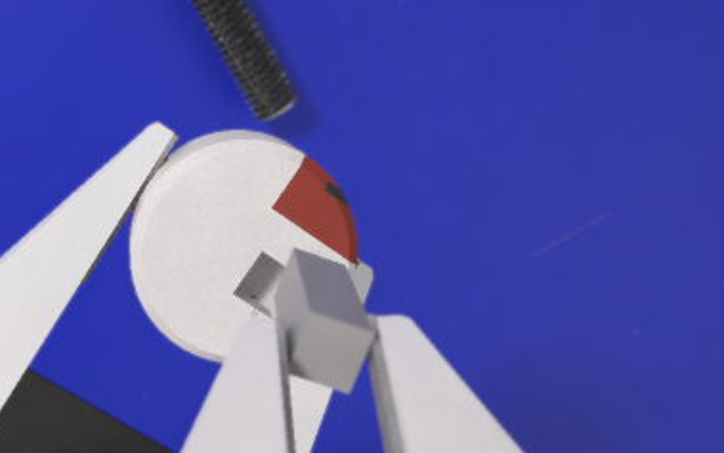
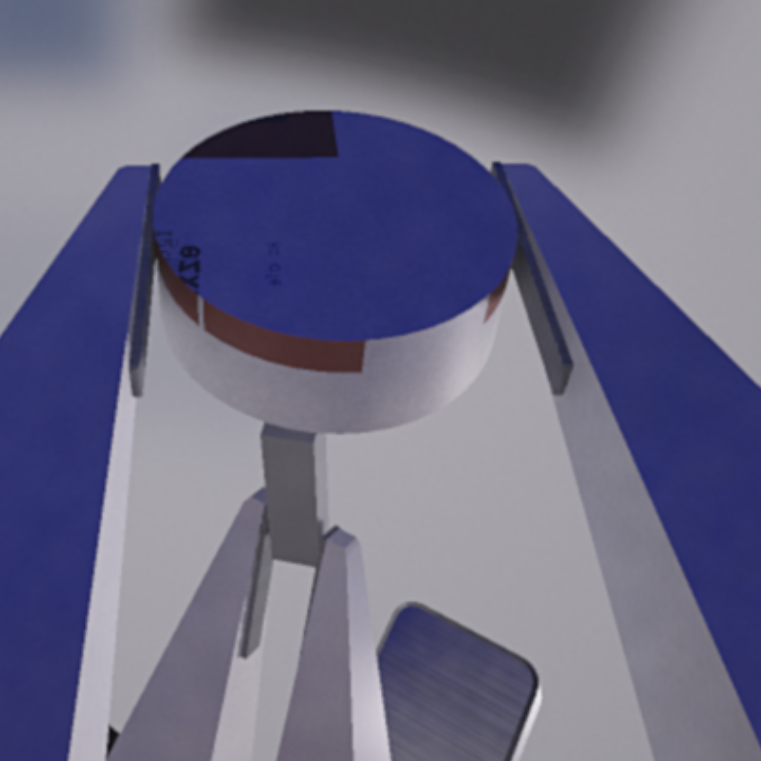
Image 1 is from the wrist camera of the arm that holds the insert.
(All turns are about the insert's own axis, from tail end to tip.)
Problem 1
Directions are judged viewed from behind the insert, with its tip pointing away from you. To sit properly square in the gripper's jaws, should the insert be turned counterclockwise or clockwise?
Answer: Counterclockwise
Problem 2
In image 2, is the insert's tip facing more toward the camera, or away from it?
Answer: Toward
